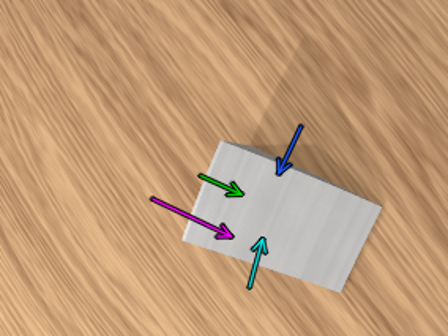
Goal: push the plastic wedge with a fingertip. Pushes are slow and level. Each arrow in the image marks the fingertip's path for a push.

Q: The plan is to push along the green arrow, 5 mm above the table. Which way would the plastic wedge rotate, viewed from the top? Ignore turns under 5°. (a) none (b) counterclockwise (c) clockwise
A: a
